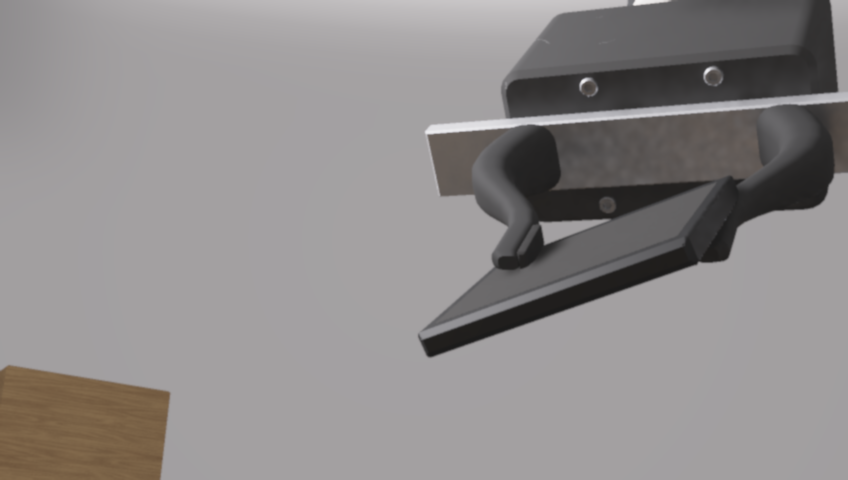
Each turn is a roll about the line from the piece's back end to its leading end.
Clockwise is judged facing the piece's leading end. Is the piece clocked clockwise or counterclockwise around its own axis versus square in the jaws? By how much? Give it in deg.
Counterclockwise, 18°
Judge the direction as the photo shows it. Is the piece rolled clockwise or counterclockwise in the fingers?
Counterclockwise
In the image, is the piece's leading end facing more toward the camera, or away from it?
Toward
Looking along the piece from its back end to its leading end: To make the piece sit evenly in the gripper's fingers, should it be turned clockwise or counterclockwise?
Counterclockwise
